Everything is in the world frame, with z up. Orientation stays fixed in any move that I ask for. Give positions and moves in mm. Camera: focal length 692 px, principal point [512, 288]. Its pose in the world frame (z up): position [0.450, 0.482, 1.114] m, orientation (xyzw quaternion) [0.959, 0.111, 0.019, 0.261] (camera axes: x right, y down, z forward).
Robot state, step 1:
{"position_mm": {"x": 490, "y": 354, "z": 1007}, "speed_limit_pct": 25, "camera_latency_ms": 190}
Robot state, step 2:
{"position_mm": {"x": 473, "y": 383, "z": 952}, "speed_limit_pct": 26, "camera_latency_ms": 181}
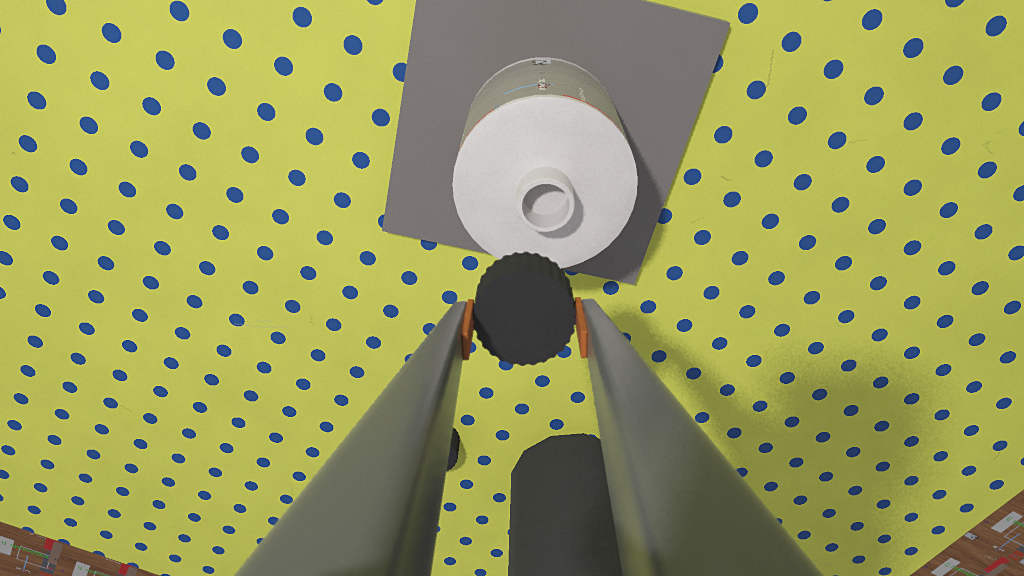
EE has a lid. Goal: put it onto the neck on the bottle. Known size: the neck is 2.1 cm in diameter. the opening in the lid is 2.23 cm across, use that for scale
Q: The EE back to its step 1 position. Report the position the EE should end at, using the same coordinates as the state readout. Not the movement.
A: {"x": 490, "y": 354, "z": 1007}
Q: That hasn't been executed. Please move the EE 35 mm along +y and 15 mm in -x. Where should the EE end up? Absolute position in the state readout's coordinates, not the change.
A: {"x": 458, "y": 418, "z": 952}
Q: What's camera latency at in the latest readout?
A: 181 ms
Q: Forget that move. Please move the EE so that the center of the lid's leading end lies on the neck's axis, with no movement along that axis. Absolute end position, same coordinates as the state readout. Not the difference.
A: {"x": 480, "y": 387, "z": 952}
